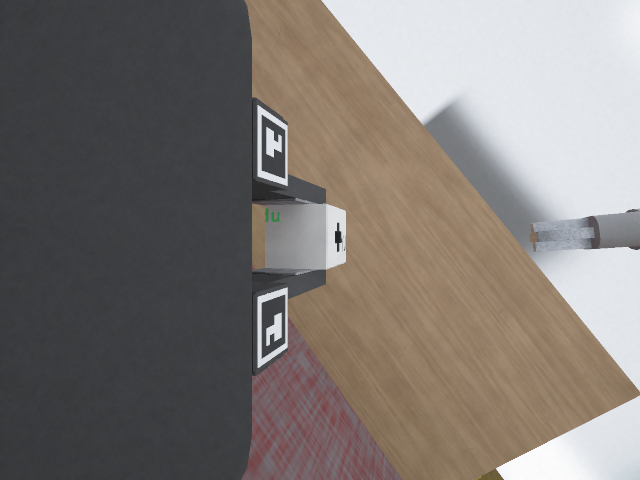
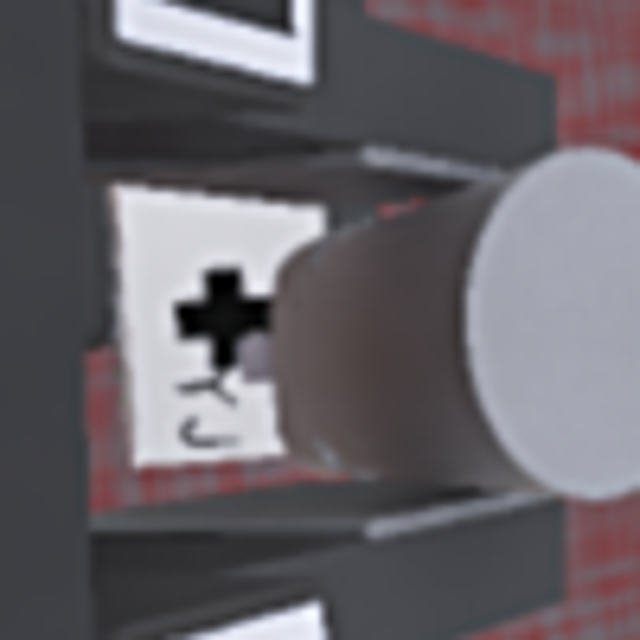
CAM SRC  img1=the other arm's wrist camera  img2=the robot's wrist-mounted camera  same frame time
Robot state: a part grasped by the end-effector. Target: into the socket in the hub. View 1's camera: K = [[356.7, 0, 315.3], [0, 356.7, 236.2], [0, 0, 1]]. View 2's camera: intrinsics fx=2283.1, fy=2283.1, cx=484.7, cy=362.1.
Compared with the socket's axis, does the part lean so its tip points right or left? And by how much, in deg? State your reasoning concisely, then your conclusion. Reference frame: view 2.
Tip at (300, 362)
50 mm back along its center line: (473, 339)
If it were straight, that would be at (399, 367)
The difference has a component of 74.6 px right
At about 16.8 px/mm, that's 74.6 / 16.8 = 4.4 mm
Its tail end leans asin(4.4 / 50) = 5° that way, so its tip points left
=> 5° left
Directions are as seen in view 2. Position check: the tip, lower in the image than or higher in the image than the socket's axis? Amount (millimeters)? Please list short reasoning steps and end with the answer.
Tip at (300, 362), socket at (226, 317)
Gap along the axis ≈ 67.5 mm
Pushed straight in, it lands at (228, 358)
Its miss has a component of 40.7 px down in the image
Scale that way ≈ 9.19 px/mm
Offset = 40.7 / 9.19 = 4.4 mm
=> 4.4 mm lower
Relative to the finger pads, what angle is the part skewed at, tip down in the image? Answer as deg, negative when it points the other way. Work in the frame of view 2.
2
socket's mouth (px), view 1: (338, 237)
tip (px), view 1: (533, 237)
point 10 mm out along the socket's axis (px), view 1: (364, 237)
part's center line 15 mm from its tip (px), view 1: (584, 233)
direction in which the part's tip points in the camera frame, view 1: [-0.95, 0.09, 0.30]
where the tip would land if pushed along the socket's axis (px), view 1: (340, 237)
